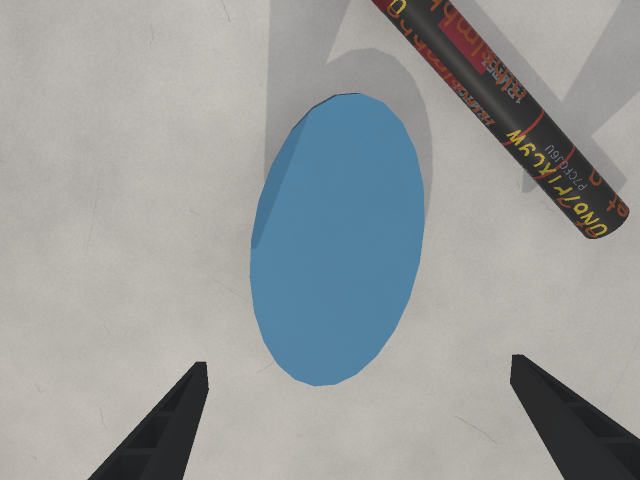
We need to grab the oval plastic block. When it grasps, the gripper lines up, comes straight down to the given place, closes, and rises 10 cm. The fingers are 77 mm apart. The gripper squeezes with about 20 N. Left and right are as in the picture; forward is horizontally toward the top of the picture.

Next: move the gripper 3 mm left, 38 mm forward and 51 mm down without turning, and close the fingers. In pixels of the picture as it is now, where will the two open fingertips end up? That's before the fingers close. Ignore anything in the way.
[222, 192] and [458, 187]

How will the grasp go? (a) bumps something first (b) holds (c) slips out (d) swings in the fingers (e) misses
b

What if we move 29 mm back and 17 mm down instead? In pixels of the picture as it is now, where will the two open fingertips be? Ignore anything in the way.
[223, 433] and [481, 427]

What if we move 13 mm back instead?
[210, 421] and [506, 414]
